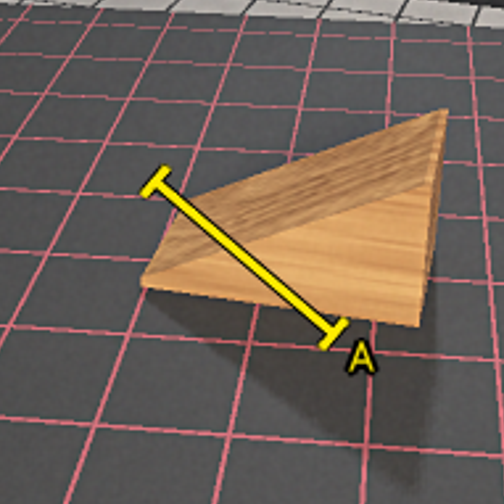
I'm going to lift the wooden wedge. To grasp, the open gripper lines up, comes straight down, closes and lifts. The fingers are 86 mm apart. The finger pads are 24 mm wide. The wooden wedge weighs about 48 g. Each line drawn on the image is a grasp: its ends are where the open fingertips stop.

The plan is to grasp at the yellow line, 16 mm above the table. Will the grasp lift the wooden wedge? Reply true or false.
false
